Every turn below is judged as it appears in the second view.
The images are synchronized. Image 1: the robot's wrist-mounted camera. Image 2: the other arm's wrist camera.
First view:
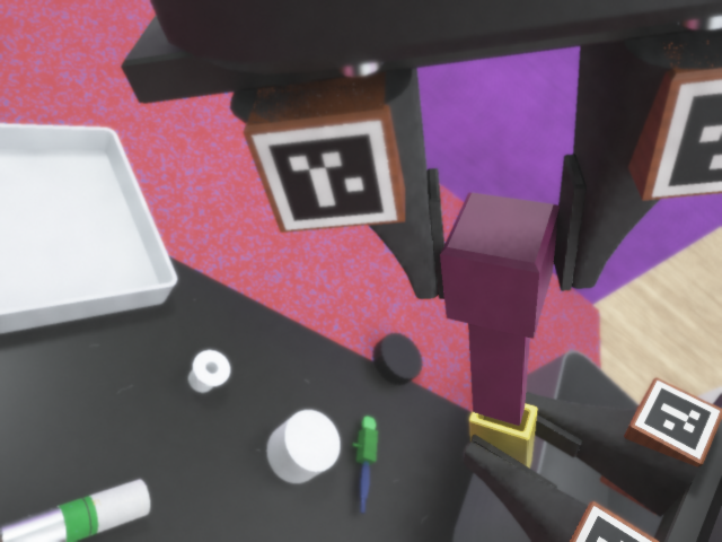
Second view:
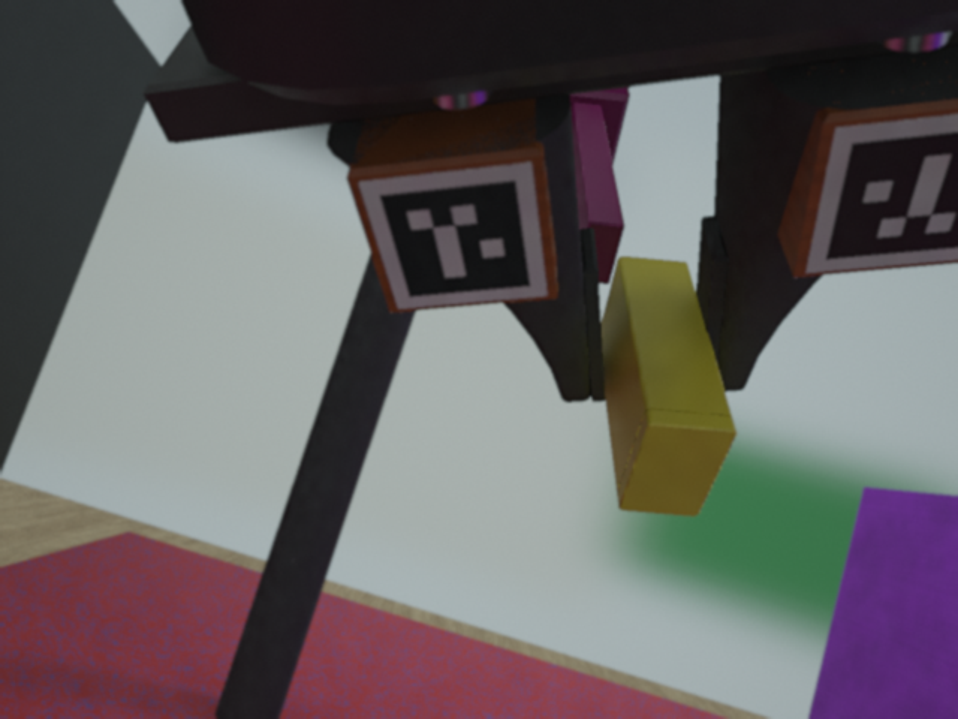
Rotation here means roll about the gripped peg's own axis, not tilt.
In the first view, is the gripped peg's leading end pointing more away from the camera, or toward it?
away
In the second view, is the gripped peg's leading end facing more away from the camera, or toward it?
toward
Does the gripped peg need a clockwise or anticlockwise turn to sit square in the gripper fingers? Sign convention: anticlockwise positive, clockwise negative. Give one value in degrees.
-21
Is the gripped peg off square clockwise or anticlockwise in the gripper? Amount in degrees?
anticlockwise, 21 degrees
